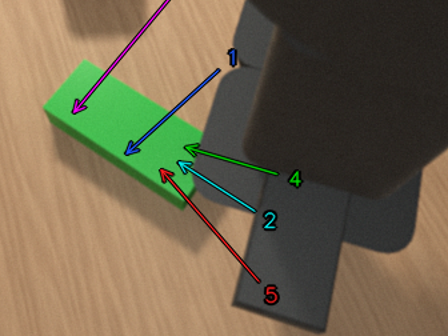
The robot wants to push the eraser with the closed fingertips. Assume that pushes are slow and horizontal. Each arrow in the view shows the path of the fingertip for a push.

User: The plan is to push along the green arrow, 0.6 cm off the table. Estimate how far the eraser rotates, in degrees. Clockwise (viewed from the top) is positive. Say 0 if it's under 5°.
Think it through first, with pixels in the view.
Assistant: The push goes from (277, 174) to (186, 147).
In the view, it goes mostly left.
The center of mass is at (132, 132).
The push's line passes through the center of mass.
Pushing left, through the center of mass, slides it with almost no turn.
Answer: 0
